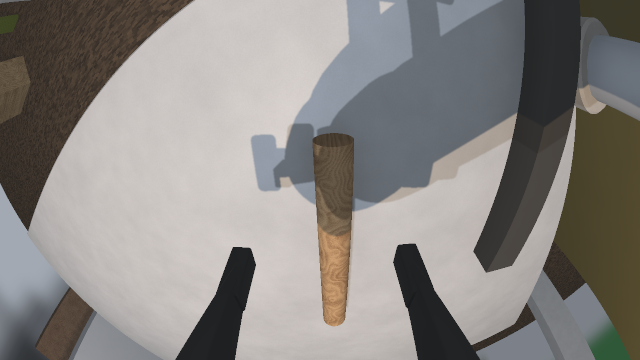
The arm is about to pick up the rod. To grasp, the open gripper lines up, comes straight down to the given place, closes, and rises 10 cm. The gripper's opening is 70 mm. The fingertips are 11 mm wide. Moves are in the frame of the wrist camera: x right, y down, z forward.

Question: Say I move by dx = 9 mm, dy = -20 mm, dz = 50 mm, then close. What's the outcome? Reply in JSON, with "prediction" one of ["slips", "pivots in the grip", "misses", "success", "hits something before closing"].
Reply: {"prediction": "success"}
